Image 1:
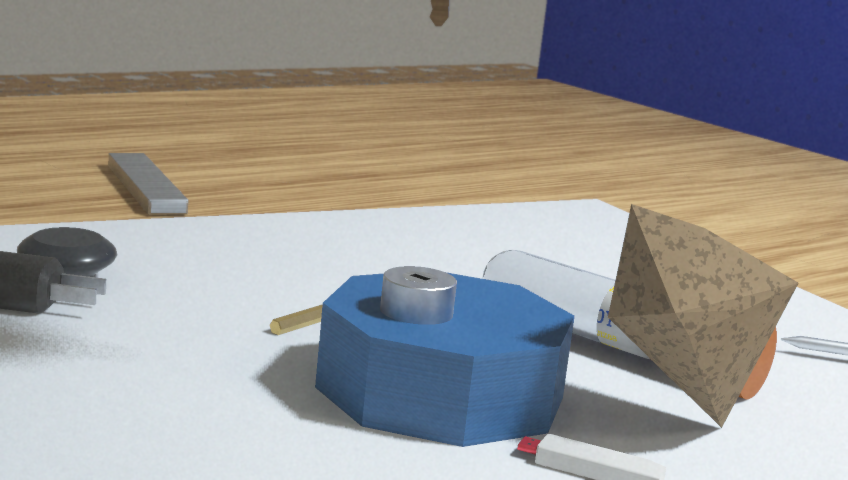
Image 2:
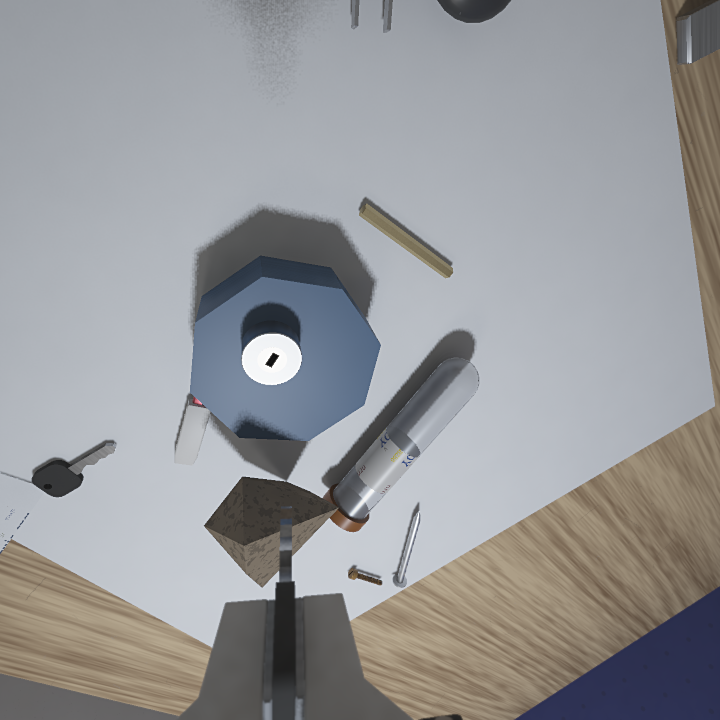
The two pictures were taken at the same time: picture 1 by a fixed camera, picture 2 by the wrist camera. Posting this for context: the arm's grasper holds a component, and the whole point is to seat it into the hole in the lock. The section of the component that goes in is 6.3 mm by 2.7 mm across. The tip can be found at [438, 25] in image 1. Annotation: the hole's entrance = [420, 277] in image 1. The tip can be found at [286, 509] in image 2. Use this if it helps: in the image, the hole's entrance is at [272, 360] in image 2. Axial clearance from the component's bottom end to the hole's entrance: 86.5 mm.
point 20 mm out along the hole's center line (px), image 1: [426, 221]
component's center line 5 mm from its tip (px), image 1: [439, 10]
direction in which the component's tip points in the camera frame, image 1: [-0.03, 0.94, 0.34]
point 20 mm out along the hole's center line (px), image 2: [274, 384]
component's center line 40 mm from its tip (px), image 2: [284, 669]
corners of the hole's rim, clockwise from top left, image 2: [273, 351], [280, 355], [271, 367], [264, 364]
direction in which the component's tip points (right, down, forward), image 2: [-0.16, -0.41, 0.90]
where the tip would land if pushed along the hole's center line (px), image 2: [271, 353]
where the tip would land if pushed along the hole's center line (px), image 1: [411, 276]

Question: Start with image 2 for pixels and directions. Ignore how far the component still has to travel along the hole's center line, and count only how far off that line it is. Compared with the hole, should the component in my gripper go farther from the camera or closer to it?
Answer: It should go farther from the camera.

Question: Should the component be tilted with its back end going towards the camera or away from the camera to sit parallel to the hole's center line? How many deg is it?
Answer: away, 4.1°

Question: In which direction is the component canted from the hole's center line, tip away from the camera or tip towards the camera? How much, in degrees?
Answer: away, 4.1°

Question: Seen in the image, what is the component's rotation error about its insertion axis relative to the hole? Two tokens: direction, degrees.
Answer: anticlockwise 30.7

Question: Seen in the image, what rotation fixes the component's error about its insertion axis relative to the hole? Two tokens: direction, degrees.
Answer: clockwise 30.7

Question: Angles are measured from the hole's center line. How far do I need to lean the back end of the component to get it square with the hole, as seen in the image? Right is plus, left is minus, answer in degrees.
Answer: 4.3°

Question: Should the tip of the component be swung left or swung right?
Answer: It should be swung left.

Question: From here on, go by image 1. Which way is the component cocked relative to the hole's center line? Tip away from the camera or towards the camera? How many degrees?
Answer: away, 4.3°
